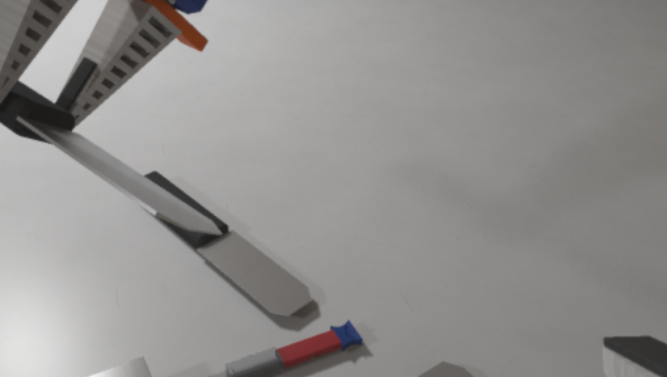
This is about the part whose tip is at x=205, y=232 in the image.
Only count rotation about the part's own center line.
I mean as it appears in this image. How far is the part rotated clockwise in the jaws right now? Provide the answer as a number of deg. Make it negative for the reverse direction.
-8

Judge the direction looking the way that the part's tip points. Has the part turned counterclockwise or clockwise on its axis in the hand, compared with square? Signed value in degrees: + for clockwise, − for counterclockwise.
8

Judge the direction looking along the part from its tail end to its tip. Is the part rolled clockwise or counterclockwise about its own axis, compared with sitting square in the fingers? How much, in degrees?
clockwise, 8°

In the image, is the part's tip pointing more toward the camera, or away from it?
toward

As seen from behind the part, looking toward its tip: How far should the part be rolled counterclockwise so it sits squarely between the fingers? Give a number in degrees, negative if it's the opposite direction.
8
